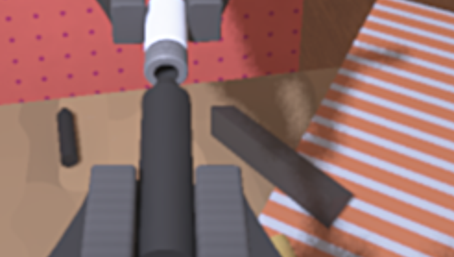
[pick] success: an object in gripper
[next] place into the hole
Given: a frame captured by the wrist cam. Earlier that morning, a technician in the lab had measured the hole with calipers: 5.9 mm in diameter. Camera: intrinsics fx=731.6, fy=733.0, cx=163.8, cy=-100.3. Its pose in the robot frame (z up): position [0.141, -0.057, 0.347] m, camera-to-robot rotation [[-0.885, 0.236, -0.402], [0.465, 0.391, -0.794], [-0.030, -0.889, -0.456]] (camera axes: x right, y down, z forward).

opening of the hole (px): (166, 73)
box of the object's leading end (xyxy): [156, 76, 177, 92]
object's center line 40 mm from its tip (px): (165, 248)
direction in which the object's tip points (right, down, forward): [0.01, -0.50, 0.87]
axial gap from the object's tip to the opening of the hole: 3.7 mm
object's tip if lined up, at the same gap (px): (166, 85)
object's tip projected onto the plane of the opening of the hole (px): (166, 72)
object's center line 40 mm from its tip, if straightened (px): (165, 248)

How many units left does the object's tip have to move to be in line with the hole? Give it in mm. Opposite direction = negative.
0.1

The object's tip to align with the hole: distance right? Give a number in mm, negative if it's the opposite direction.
-0.1

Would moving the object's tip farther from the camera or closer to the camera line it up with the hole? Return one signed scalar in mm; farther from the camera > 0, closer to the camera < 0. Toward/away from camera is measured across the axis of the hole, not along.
0.2

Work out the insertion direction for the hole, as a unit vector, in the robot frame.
[-0.47, -0.88, 0.04]

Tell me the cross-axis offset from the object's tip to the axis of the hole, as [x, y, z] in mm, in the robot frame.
[0.1, -0.1, -0.2]

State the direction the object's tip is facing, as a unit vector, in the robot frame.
[-0.47, -0.88, 0.05]
